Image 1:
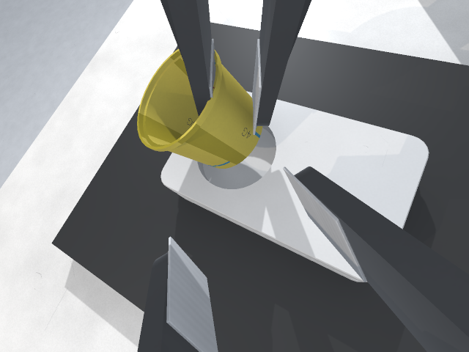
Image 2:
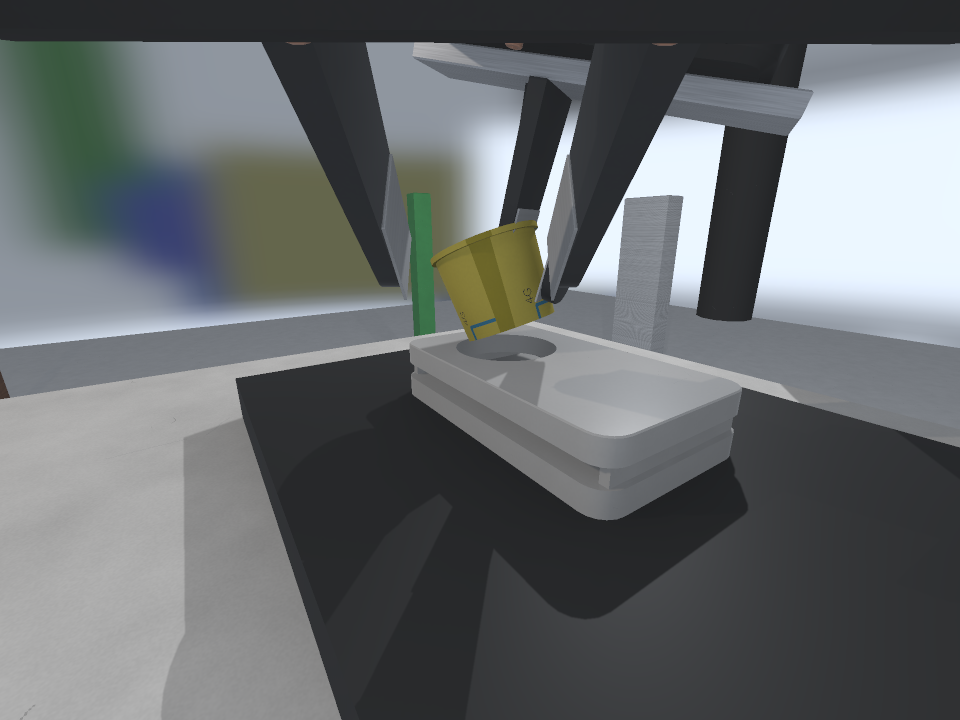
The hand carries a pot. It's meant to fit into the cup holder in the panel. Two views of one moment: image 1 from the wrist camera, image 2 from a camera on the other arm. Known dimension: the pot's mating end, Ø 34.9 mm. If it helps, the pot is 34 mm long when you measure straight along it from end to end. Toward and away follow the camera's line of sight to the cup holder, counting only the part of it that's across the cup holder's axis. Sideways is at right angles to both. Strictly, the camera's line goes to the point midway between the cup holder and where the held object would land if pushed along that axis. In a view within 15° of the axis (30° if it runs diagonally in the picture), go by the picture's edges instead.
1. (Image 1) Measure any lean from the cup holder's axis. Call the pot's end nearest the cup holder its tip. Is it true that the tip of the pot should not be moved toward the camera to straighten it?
Yes
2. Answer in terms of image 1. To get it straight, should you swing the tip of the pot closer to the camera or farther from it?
farther
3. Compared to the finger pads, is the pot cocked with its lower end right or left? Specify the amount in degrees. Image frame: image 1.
37° right
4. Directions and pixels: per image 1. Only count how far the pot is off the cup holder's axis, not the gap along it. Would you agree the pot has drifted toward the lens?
No
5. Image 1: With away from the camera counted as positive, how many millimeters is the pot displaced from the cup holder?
5.6 mm
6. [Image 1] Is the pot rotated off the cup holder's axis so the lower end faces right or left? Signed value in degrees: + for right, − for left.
+19
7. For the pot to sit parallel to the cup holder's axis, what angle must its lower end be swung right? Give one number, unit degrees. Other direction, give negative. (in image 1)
-19
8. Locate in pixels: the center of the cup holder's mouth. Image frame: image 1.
(235, 150)
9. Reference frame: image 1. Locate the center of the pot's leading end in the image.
(230, 132)
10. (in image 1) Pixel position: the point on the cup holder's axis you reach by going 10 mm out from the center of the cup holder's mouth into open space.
(229, 140)
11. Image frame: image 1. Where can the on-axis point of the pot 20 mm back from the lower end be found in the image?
(199, 111)
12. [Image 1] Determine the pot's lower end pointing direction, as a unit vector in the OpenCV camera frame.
[0.60, 0.29, 0.74]
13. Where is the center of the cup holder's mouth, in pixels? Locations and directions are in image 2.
(506, 346)
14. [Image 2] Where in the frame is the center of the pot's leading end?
(511, 326)
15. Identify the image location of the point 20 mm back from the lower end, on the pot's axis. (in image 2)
(494, 277)
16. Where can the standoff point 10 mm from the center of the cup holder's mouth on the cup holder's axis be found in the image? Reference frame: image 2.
(506, 320)
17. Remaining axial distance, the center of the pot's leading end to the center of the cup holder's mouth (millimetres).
6.6 mm
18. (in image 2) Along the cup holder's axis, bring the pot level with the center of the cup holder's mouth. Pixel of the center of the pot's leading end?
(511, 342)
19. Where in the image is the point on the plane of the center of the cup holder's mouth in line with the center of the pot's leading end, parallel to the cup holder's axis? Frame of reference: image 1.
(234, 139)
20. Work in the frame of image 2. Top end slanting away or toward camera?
away
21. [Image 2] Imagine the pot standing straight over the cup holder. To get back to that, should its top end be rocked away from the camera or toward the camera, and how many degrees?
Toward the camera, 9 degrees.
